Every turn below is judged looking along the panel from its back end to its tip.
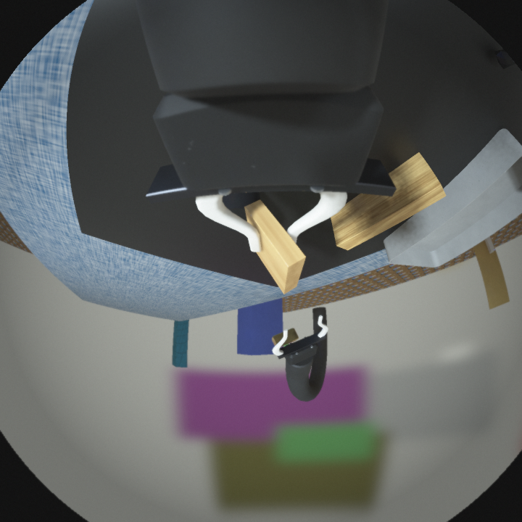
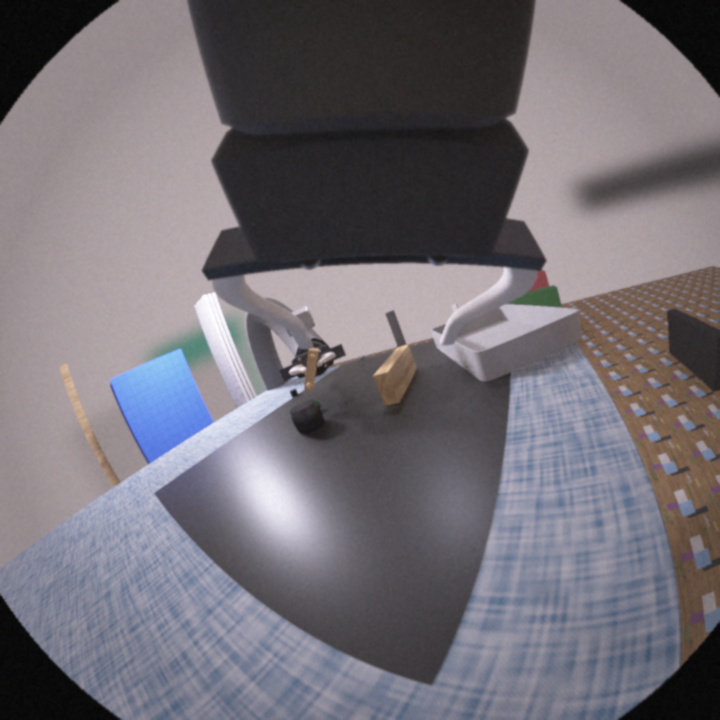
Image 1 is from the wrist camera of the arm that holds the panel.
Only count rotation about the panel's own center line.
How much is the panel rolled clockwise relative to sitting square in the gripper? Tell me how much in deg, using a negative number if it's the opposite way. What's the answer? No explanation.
-30
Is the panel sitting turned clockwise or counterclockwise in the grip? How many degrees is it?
counterclockwise, 30 deg
